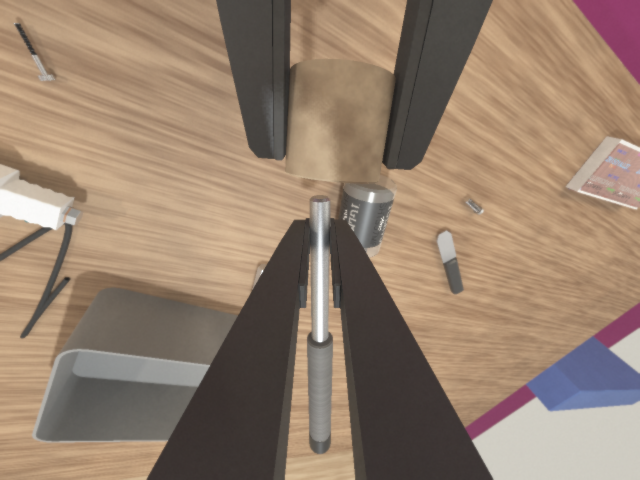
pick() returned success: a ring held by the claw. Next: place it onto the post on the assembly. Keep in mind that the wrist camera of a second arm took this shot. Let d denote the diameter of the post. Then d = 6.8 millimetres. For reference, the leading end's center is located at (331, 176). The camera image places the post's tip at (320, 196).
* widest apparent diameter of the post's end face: 16 px
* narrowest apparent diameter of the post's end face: 4 px
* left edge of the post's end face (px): (312, 196)
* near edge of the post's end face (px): (319, 198)
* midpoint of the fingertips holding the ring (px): (334, 160)
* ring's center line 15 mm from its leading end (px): (341, 87)
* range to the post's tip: 8.3 cm
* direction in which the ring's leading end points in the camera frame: [-0.09, 0.94, 0.33]
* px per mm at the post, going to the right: 3.1
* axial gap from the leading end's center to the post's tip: 11.5 mm
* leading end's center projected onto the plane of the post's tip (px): (330, 233)
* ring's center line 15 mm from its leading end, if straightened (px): (333, 85)

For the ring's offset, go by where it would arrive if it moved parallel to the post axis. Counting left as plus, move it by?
2.8 mm

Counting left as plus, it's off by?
-2.8 mm

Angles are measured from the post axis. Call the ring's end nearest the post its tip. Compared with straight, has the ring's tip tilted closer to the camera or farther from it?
Closer to the camera.

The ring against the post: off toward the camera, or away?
toward the camera

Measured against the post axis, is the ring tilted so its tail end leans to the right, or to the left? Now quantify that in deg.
right, 5.3°

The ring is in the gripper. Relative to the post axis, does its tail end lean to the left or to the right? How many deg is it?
right, 5.3°
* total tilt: 6.8°
